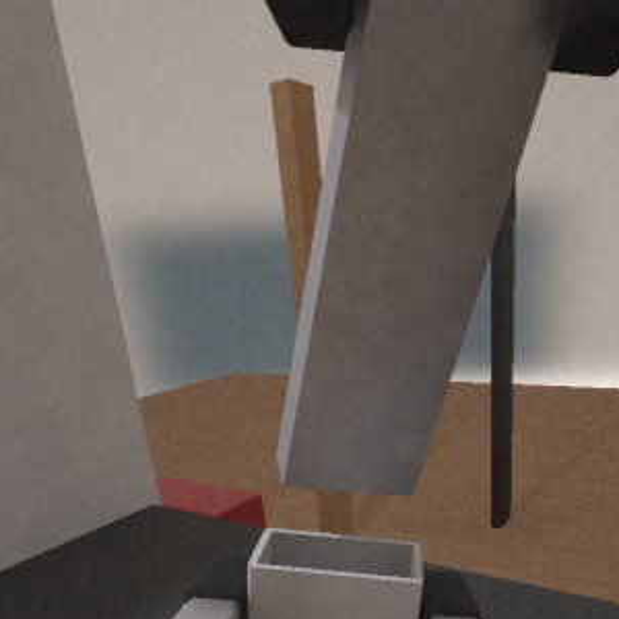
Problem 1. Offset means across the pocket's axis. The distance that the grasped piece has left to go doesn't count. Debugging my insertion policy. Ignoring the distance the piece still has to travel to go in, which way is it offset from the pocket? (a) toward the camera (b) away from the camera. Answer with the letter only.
b

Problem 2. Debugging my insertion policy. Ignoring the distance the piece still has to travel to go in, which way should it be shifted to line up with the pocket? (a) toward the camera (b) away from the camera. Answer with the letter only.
a

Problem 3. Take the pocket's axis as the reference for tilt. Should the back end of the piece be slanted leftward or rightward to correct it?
It should be slanted leftward.

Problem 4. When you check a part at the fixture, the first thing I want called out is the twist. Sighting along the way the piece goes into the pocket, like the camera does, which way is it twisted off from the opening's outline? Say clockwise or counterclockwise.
counterclockwise

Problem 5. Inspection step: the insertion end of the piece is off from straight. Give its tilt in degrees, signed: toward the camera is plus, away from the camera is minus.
-11°

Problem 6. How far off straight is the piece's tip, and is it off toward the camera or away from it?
11°, away from the camera
